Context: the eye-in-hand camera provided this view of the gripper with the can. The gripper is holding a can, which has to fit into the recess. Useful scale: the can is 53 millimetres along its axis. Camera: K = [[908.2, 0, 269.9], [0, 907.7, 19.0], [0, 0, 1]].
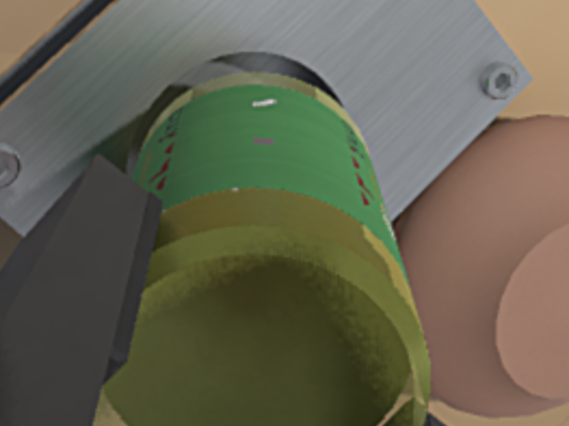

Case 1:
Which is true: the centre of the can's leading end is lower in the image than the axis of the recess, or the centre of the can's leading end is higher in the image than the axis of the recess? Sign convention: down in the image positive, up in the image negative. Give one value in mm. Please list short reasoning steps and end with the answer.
Leading end at [254, 179], recess at [244, 166]
Gap along the axis ≈ 5.8 mm
Pushed straight in, it lands at [243, 166]
Its miss has a component of 0.5 px up in the image
Scale that way ≈ 5.78 px/mm
Offset = 0.5 / 5.78 = 0.1 mm
=> -0.1
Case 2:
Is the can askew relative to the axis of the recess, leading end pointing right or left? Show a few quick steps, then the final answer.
Leading end at [254, 179]
50 mm back along its center line: [253, 381]
If it were straight, that would be at [398, 348]
The difference has a component of 139.1 px left
At about 9.01 px/mm, that's 139.1 / 9.01 = 15.4 mm
Its rear end leans asin(15.4 / 50) = 18° that way, so its leading end points right
=> Right
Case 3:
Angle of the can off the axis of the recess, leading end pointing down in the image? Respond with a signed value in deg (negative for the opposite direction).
-2
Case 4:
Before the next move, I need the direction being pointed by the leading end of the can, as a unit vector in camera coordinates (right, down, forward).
[-0.01, -0.25, 0.97]
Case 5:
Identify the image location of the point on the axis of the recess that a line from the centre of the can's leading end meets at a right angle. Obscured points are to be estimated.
[255, 179]
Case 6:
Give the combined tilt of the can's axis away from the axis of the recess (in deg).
18
